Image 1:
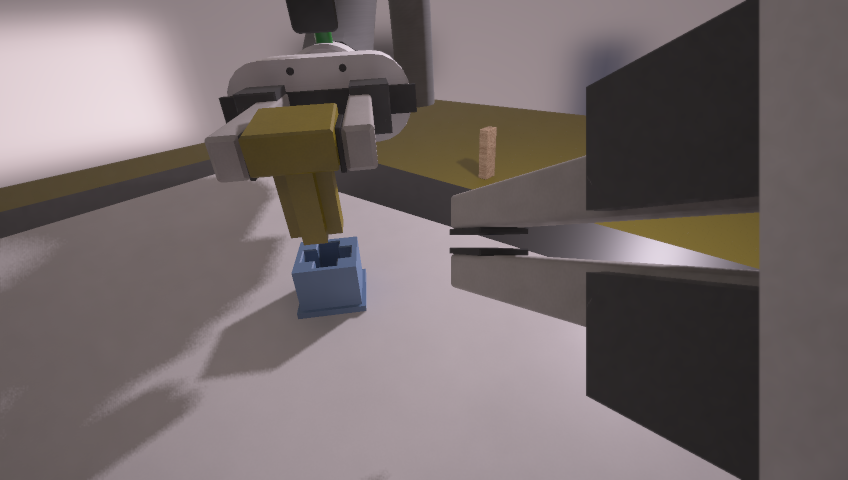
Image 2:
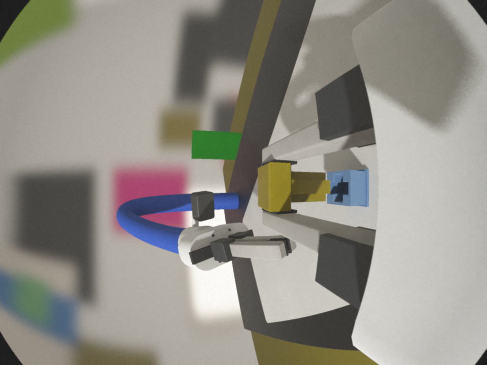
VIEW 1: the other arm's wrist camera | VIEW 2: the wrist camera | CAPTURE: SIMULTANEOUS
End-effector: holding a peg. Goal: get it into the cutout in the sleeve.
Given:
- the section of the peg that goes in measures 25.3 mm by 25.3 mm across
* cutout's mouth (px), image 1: (326, 253)
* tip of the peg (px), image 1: (318, 229)
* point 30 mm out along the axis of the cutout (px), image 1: (316, 202)
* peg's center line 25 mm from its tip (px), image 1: (307, 185)
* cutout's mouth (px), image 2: (338, 188)
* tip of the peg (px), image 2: (322, 186)
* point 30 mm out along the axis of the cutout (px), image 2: (314, 188)
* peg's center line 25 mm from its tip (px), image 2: (298, 186)
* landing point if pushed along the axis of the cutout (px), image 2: (335, 186)
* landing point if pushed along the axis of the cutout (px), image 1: (323, 257)
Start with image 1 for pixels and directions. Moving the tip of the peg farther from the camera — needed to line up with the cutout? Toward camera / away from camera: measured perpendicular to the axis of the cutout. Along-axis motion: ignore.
yes
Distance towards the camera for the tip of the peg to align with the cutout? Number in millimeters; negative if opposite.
-4
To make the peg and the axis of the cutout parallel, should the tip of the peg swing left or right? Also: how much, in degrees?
1° left
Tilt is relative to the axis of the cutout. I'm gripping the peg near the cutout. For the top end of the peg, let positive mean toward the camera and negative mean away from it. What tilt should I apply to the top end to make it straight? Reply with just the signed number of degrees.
-7
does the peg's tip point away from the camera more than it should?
yes
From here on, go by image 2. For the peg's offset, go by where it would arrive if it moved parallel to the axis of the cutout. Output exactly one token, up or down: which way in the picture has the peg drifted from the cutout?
up
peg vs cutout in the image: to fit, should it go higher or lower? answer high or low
low
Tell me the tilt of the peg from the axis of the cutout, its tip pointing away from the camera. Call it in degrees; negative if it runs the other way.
-7
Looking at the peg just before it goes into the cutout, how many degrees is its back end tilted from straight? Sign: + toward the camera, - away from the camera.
-7°
